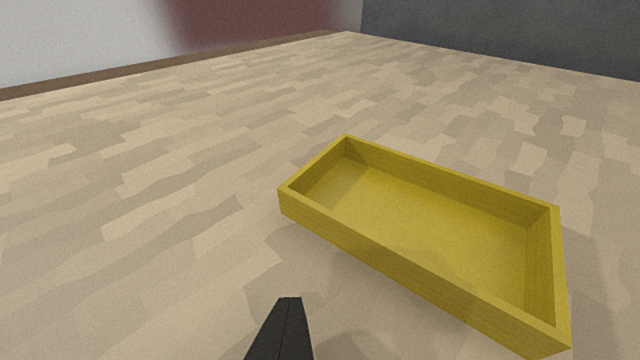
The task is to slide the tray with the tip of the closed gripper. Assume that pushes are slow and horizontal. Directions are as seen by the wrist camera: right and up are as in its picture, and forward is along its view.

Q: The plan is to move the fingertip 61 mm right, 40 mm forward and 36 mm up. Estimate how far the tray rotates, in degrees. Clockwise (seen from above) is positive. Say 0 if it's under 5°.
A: 0
